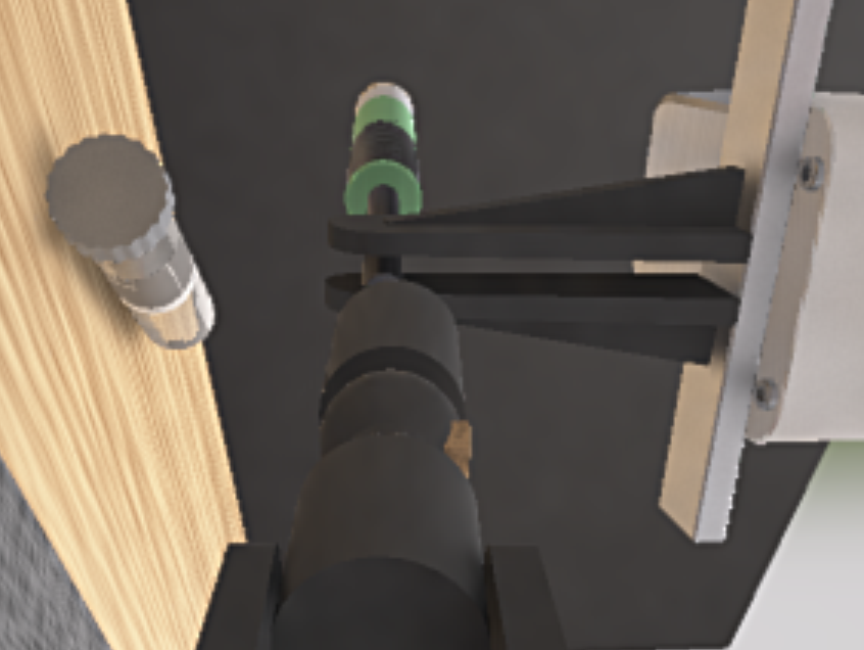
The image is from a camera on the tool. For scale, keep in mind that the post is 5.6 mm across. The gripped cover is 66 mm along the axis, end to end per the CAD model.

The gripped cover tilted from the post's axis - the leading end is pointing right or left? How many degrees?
right, 1°

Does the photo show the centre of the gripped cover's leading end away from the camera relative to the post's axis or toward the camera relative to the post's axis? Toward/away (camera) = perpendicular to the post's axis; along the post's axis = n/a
toward

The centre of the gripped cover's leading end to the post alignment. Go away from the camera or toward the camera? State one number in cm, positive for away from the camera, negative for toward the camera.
0.33

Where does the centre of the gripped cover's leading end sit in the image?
x=395, y=340

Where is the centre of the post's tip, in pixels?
x=382, y=293

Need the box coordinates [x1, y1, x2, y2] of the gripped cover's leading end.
[334, 279, 457, 398]

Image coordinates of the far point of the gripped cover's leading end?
x=396, y=398

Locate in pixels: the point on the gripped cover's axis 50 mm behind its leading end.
x=385, y=541

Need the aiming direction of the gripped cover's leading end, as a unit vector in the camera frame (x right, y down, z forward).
[0.01, -0.42, 0.91]

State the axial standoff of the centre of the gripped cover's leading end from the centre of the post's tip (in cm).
2.94 cm

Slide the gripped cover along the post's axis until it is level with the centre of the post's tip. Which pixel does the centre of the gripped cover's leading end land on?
x=394, y=269

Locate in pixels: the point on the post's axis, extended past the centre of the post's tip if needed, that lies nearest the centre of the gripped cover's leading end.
x=381, y=367
